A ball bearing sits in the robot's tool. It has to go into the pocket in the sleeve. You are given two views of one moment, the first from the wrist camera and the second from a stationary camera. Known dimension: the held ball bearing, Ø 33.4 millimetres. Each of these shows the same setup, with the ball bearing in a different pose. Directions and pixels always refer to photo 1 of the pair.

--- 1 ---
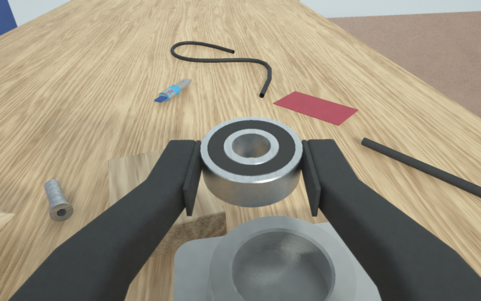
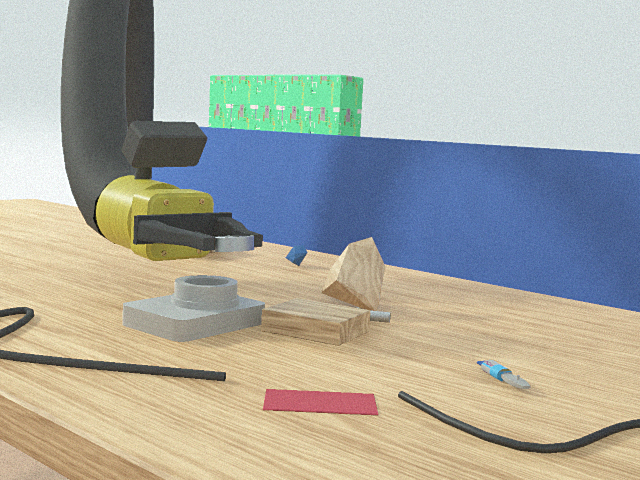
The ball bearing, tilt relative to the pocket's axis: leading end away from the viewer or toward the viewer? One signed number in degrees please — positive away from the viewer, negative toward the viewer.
7
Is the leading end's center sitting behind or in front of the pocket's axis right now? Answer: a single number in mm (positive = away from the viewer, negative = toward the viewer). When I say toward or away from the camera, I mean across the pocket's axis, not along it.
19
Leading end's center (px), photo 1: [251, 169]
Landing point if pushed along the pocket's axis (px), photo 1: [251, 224]
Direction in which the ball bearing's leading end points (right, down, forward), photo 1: [0.03, 0.76, 0.65]

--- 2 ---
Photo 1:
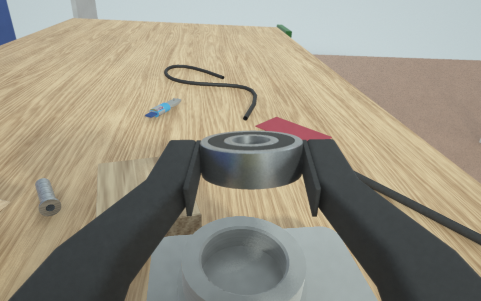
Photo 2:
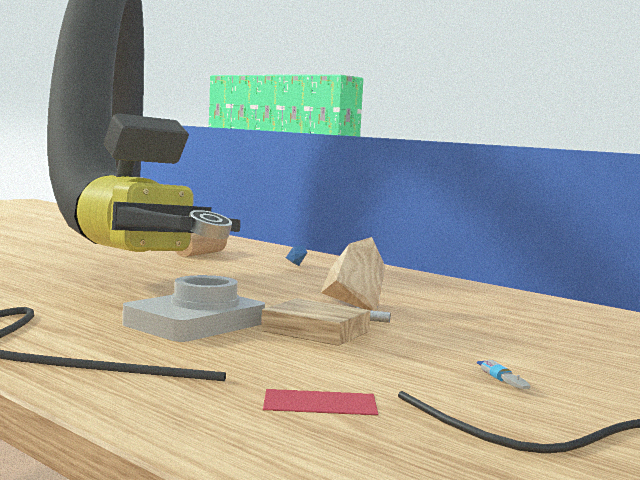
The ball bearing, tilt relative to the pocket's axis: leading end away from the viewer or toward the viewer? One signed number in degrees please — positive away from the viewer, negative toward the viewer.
-14
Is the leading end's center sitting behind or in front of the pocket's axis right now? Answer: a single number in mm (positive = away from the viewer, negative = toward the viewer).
0
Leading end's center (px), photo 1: [251, 171]
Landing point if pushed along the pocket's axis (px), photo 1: [244, 256]
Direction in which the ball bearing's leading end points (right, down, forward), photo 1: [0.02, 0.97, 0.24]
